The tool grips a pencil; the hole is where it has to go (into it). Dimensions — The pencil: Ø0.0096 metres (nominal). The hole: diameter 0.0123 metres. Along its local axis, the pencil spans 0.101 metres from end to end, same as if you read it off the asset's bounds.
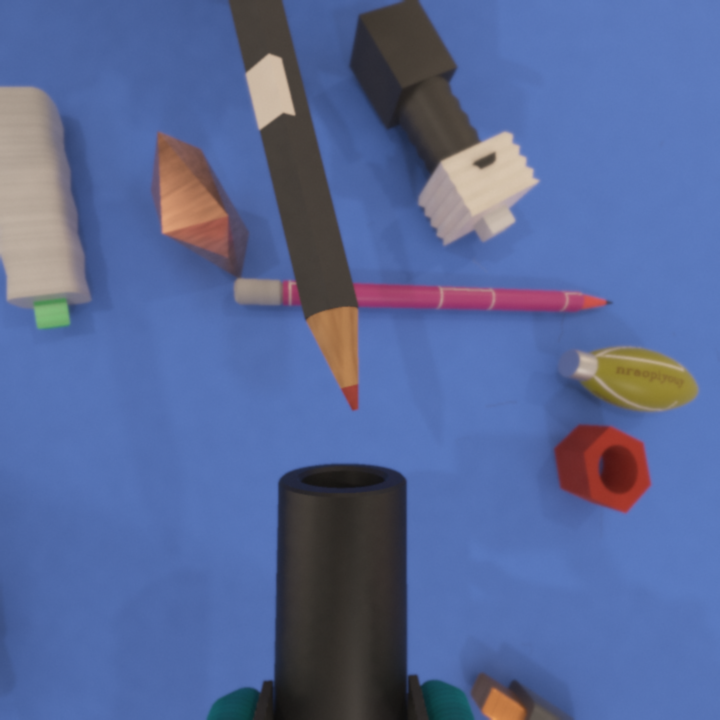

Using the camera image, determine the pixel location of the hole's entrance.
(343, 475)
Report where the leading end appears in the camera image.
(355, 410)
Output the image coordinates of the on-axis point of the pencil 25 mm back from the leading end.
(317, 256)
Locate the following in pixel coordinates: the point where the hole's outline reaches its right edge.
(384, 475)
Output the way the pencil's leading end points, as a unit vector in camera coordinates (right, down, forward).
[0.24, 0.97, -0.06]
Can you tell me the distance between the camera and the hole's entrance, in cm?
5.3 cm
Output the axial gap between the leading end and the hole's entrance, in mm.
9.6
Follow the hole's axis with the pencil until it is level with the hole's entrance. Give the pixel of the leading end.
(354, 473)
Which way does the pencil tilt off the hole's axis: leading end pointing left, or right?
Right
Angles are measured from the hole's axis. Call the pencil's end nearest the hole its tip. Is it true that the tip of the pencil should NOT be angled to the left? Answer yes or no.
no
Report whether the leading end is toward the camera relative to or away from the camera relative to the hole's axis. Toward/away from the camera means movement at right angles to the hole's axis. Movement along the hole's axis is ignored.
Away
